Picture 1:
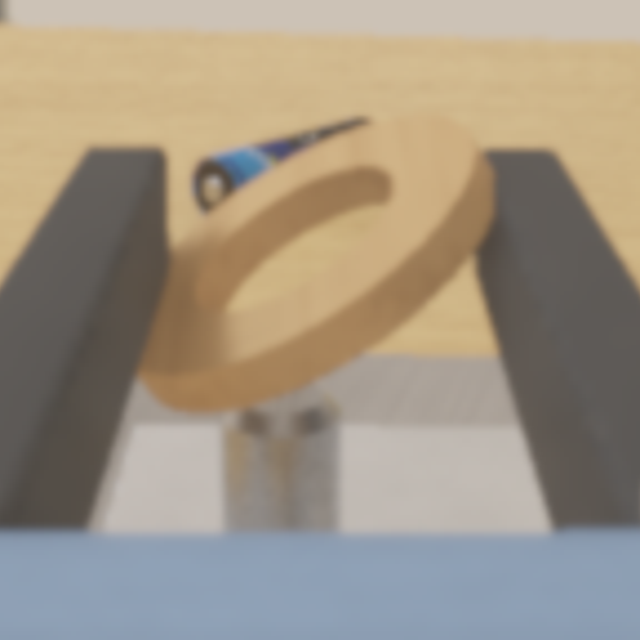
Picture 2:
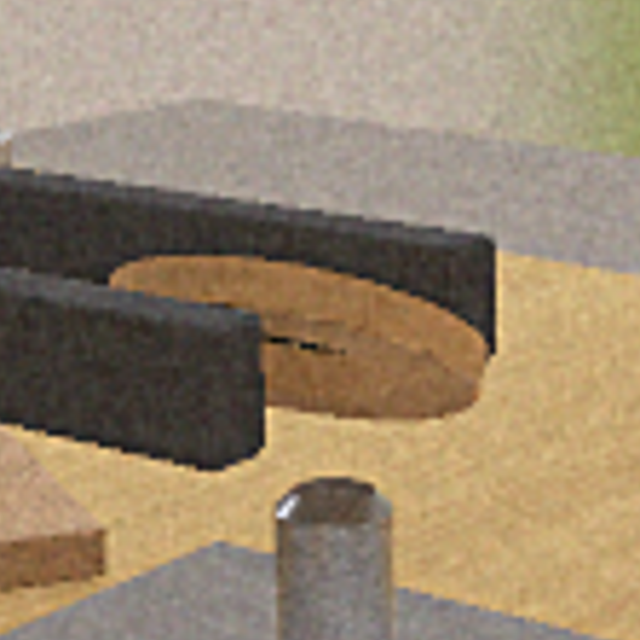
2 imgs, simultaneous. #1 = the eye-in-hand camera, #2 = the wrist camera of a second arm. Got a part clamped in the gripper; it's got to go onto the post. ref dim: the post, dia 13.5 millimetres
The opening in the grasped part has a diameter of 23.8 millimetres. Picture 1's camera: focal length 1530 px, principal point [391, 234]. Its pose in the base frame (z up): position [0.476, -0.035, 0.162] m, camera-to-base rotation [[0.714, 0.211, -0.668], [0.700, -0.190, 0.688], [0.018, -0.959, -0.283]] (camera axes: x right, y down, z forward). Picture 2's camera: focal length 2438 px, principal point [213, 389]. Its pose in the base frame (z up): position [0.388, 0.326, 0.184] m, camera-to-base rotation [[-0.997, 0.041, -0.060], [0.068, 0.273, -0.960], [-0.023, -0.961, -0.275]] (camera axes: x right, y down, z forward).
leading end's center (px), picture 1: [318, 275]
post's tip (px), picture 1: [281, 395]
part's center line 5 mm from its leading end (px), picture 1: [294, 238]
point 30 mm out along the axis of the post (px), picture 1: [280, 124]
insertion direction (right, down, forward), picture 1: [-0.02, 0.96, 0.28]
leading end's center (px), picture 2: [288, 366]
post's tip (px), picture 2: [333, 490]
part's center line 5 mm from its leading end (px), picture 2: [296, 322]
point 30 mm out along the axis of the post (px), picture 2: [330, 224]
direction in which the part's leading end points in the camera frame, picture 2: [-0.19, 0.96, -0.23]
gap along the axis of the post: 14.7 mm
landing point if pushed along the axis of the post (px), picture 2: [290, 494]
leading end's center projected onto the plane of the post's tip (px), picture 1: [318, 406]
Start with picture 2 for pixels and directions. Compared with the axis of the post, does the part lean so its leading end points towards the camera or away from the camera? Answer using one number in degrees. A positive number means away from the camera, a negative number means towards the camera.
-30
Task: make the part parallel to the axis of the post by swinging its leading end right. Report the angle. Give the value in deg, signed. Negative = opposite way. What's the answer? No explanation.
+11
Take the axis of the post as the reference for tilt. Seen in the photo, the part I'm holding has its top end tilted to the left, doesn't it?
No
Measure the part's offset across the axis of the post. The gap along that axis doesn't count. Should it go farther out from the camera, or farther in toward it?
Farther out from the camera, 1.4 mm.
